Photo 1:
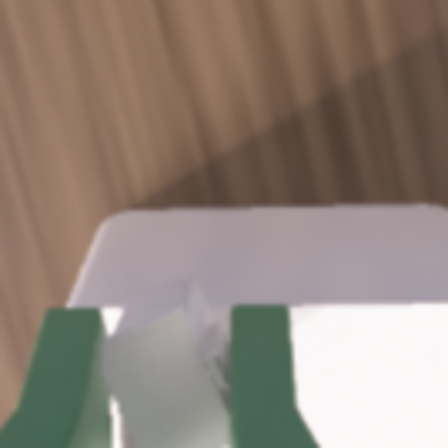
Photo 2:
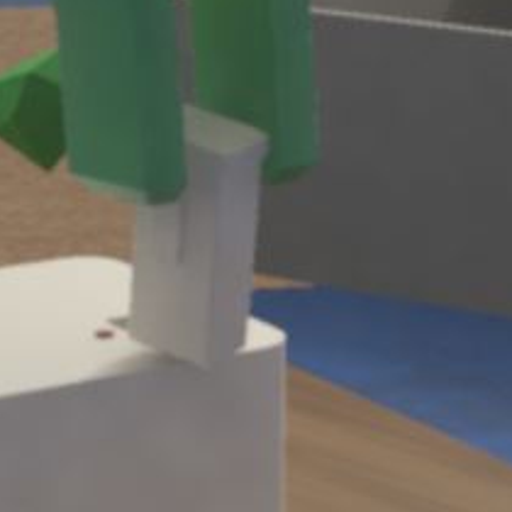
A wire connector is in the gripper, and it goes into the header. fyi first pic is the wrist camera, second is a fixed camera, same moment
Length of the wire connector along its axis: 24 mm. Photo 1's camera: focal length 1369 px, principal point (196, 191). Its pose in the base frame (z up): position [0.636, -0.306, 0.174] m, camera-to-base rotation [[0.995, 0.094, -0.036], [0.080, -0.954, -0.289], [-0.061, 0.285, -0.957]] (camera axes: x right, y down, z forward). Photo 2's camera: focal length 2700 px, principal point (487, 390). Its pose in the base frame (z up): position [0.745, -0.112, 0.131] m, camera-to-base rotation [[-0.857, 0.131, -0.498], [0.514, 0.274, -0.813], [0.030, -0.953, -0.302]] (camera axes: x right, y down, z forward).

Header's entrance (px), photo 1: (156, 425)
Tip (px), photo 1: (179, 333)
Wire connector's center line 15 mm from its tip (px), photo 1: (171, 369)
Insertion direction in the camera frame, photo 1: [0.06, -0.28, 0.96]
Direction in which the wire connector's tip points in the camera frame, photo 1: [0.03, -0.10, 0.99]
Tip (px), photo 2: (186, 342)
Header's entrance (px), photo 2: (158, 326)
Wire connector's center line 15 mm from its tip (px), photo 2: (196, 211)
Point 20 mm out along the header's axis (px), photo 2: (157, 145)
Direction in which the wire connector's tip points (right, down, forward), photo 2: [-0.12, 0.88, 0.45]
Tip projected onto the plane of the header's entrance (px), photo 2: (186, 354)
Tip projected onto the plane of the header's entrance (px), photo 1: (180, 328)
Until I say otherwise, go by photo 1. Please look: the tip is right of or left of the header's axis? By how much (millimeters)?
1 mm right
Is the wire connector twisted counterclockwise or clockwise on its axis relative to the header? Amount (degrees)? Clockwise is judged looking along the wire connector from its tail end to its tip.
22° counterclockwise
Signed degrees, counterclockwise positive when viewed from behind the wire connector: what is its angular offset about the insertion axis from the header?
+22
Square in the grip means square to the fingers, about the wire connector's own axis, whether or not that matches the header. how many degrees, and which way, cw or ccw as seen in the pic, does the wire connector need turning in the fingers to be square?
23° cw
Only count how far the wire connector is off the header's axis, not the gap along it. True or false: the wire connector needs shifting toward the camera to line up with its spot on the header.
False
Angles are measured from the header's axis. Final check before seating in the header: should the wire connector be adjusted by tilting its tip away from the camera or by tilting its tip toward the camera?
It should be adjusted by tilting its tip 11° toward the camera.
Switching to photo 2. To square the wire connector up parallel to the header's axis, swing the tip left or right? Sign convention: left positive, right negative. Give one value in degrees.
-4
